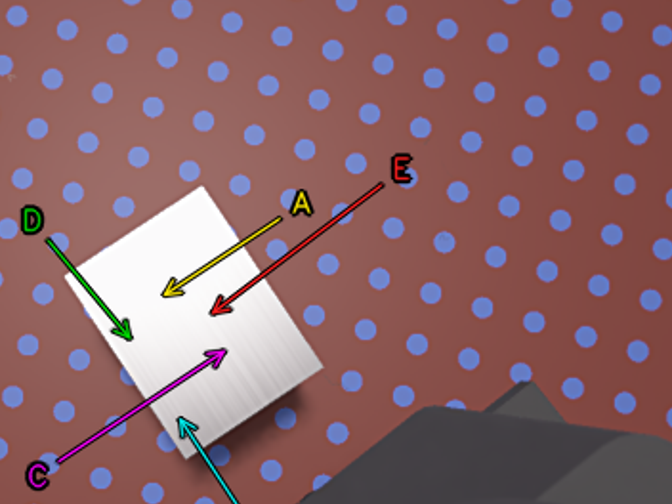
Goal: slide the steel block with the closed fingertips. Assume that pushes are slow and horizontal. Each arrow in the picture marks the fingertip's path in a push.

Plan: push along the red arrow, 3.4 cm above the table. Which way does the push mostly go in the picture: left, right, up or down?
left

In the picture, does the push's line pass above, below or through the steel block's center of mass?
Through it

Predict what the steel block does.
It slides along with almost no turn.
